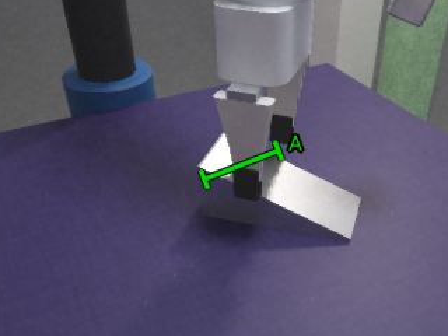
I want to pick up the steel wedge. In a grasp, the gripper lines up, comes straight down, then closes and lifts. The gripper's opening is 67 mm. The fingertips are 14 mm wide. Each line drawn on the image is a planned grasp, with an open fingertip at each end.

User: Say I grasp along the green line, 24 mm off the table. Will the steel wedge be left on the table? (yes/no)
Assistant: yes
